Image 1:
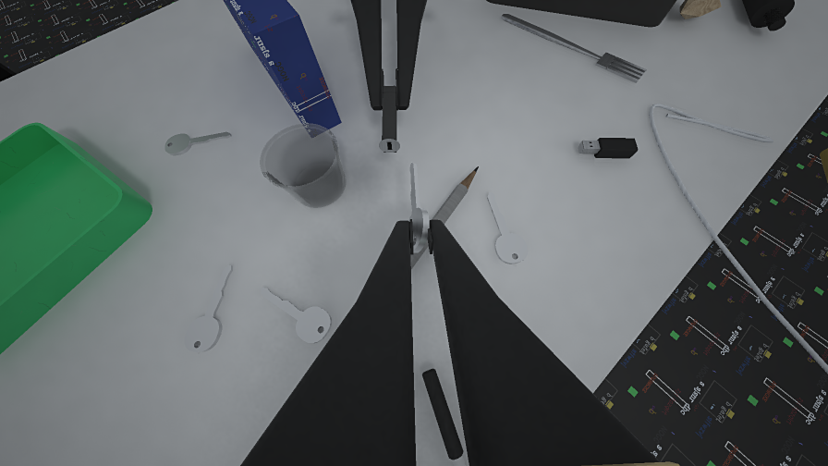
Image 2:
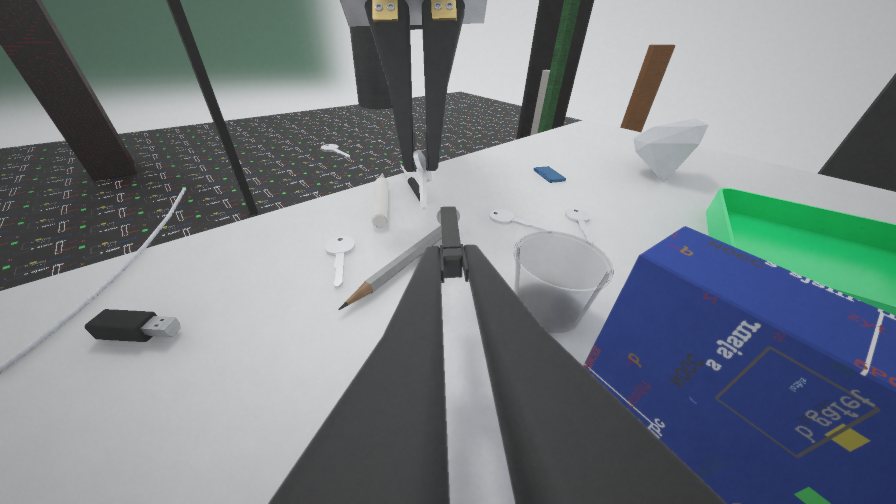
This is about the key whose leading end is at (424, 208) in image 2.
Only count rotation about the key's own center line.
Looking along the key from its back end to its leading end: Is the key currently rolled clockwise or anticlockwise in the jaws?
Clockwise

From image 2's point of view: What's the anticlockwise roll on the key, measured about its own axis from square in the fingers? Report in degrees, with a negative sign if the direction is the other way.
23
